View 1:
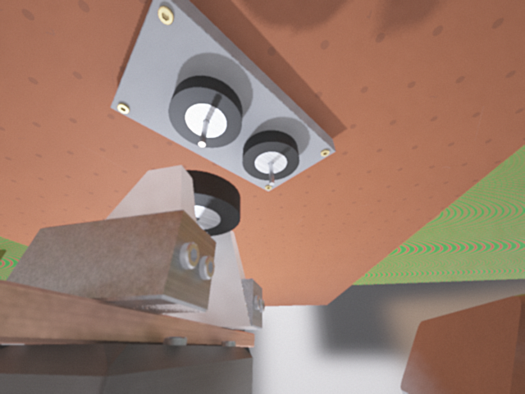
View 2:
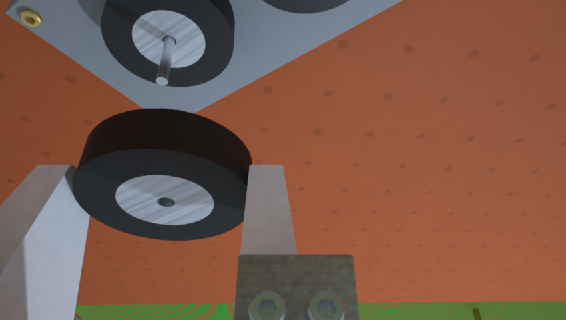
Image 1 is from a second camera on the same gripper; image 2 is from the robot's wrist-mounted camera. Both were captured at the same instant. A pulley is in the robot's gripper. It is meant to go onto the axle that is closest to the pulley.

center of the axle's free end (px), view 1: (201, 144)
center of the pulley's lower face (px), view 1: (198, 196)
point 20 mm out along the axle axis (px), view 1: (195, 177)
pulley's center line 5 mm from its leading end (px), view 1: (196, 206)
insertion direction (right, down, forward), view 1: [-0.02, -0.84, 0.54]
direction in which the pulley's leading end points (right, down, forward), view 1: [-0.05, -0.83, 0.55]
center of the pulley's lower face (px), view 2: (172, 161)
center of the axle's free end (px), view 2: (161, 81)
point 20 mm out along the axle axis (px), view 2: (150, 140)
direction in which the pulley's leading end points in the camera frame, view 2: [-0.03, -0.79, 0.61]
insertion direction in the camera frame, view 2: [-0.04, -0.81, 0.58]
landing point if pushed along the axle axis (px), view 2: (183, 83)
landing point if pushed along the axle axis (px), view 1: (205, 153)
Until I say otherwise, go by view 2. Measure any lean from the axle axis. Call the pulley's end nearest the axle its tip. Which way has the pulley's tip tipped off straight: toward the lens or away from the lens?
Away from the lens, by 1.6°.
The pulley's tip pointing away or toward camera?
away
